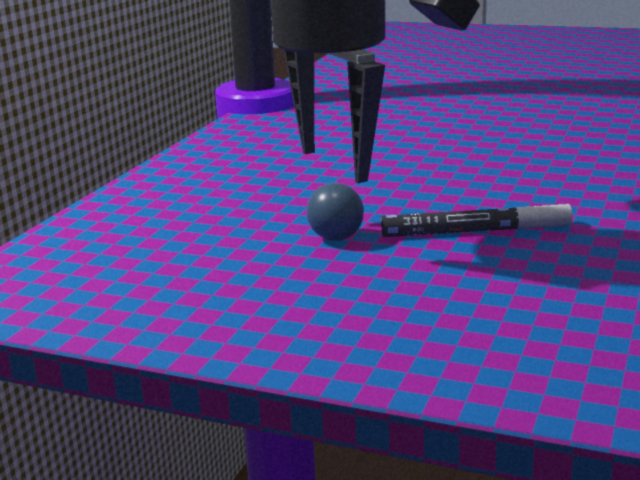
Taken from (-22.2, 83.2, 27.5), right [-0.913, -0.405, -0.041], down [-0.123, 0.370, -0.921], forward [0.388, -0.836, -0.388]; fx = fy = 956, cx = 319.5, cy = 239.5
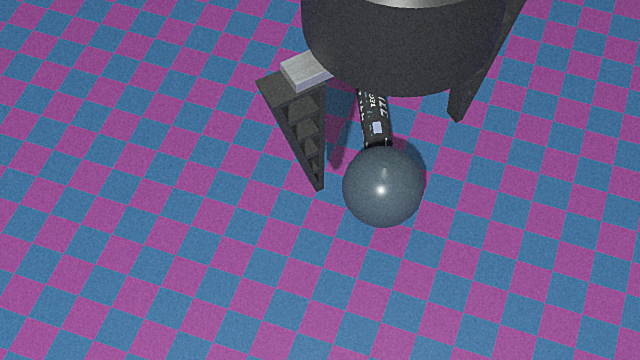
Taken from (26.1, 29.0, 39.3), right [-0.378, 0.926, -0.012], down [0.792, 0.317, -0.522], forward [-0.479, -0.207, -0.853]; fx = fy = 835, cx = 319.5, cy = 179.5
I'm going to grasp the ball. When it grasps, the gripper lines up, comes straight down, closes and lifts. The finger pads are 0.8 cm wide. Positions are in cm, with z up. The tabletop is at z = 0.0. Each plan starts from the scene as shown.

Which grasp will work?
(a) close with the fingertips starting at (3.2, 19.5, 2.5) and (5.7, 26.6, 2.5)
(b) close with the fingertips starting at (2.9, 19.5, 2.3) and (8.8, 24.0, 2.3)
(a)

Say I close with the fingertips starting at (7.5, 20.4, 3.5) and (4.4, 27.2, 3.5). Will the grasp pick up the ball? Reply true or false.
false

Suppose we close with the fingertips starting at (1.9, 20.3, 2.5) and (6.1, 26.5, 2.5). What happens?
It's held firmly, and lifts cleanly.
